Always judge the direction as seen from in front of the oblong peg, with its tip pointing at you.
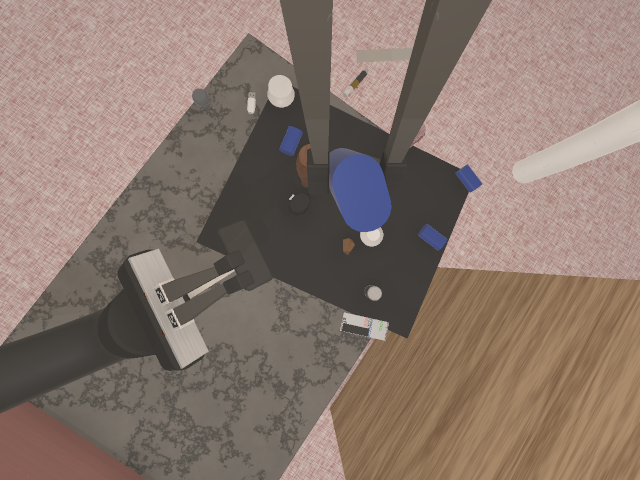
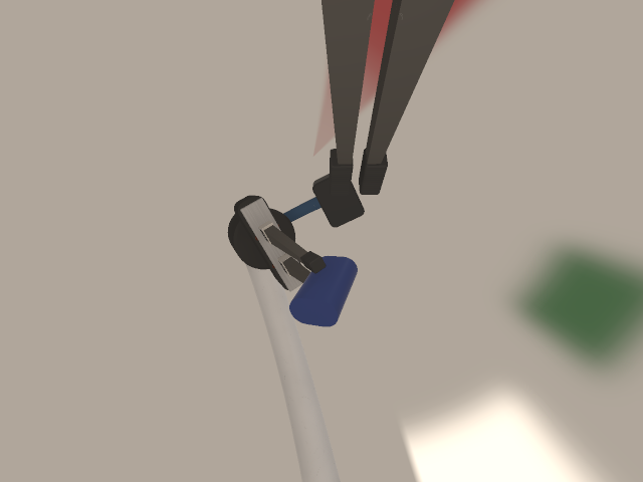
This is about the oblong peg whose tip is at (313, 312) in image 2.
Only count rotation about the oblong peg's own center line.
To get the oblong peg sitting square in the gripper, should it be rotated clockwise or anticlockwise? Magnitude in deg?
anticlockwise, 19°
